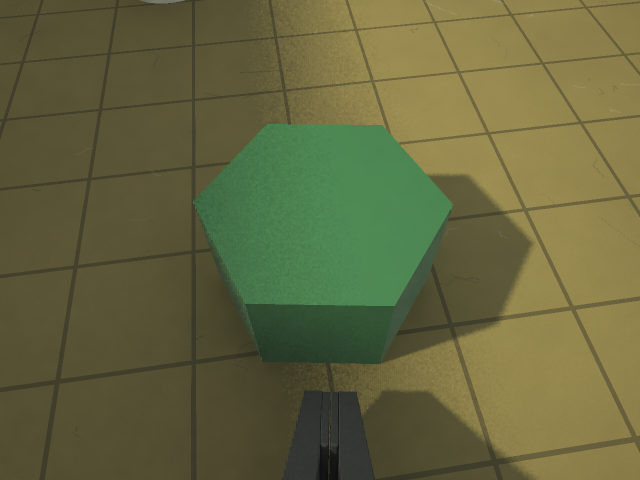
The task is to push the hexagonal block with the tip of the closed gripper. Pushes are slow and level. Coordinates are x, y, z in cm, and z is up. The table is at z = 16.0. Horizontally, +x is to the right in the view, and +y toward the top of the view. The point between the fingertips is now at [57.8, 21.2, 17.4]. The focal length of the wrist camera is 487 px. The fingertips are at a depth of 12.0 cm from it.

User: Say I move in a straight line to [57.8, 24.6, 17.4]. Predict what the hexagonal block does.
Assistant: It slides along with almost no turn.

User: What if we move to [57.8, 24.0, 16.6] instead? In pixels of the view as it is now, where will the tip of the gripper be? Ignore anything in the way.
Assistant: [328, 337]
